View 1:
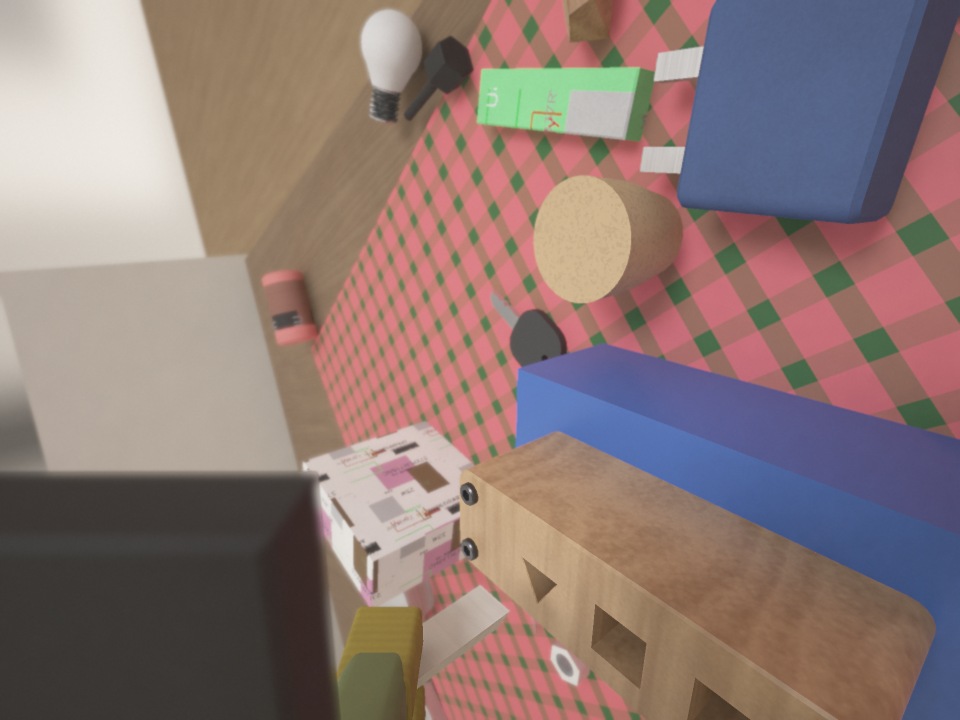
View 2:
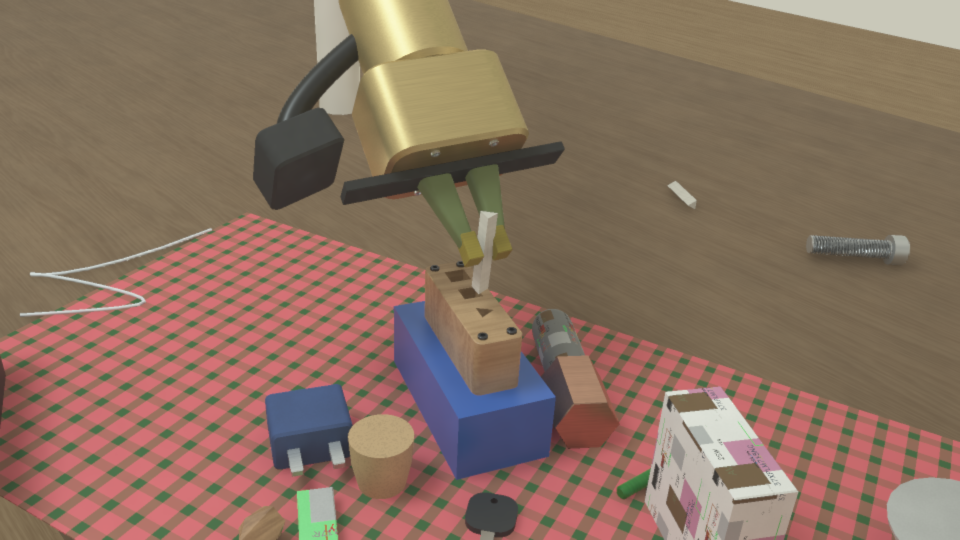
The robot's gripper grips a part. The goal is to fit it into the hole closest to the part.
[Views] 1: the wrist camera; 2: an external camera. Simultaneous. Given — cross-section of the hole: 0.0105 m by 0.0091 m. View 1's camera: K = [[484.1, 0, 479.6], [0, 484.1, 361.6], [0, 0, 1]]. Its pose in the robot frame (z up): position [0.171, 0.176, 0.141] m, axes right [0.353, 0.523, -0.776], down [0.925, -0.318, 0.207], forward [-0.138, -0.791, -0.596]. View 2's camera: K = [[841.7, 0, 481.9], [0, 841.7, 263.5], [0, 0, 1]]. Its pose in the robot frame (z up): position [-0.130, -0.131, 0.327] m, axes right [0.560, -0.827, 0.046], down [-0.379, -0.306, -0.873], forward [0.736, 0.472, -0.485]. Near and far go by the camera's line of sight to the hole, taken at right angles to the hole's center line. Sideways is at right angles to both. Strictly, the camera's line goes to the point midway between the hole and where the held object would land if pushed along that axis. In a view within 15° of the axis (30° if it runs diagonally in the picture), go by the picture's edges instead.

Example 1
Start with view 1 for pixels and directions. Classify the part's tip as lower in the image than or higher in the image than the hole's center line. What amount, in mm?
0.4 mm higher
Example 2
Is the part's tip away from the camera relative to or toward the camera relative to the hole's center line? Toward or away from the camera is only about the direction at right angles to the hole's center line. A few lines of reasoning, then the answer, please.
View 1: tip at [495, 607], hole at [538, 581]
View 2: tip at [479, 289], hole at [483, 311]
Let g be the gap along the axis, d the offset away from view 1's camera, and s the offset downward in view 1
s ≈ -0.4 mm
In view 1 it looks 10.0 mm out along the axis: 0.84 g + 0.54 d = 10.0
In view 2 it looks -3.1 mm across the axis (right is positive): 0.98 d + 0.21 s = -3.1
Solving: g = 13.9 mm, d = -3.1 mm
So: toward
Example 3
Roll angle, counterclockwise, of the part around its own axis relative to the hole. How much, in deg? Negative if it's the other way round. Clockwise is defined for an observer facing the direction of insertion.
3
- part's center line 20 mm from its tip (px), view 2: [483, 257]
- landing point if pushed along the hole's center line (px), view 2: [478, 310]
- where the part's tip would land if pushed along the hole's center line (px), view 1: [543, 575]
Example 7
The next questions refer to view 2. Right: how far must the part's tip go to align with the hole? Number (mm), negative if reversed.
3.1
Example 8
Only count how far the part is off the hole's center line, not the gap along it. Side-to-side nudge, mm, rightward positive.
3.1 mm
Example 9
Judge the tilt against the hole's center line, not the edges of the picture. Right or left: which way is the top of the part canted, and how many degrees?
Right, 4 degrees
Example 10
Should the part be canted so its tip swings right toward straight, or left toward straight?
Right
